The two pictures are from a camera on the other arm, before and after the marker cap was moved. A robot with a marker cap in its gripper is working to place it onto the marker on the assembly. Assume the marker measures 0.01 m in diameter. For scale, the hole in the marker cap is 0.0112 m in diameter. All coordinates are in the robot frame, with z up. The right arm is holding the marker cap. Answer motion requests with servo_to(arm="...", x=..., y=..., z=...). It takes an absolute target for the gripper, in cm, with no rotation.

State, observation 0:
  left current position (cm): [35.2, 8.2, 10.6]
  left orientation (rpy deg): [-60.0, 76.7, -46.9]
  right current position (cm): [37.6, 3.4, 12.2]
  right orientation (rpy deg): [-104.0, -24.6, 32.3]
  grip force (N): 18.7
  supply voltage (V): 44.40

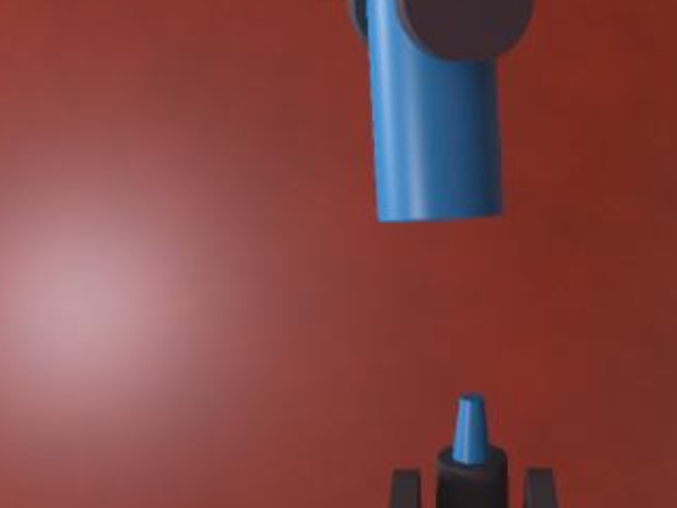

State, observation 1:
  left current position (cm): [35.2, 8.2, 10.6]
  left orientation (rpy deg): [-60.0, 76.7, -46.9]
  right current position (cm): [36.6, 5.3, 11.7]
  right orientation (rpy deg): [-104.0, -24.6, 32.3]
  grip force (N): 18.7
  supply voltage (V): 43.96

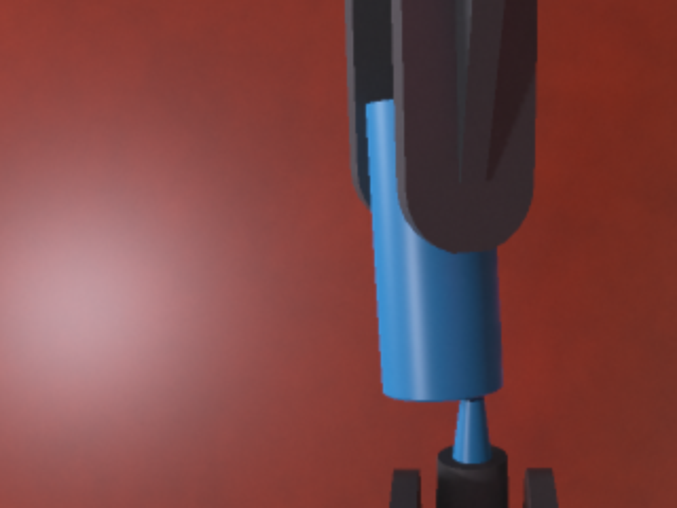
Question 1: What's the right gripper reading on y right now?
5.3 cm

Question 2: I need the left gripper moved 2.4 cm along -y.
servo_to(arm="left", x=35.2, y=5.8, z=10.6)
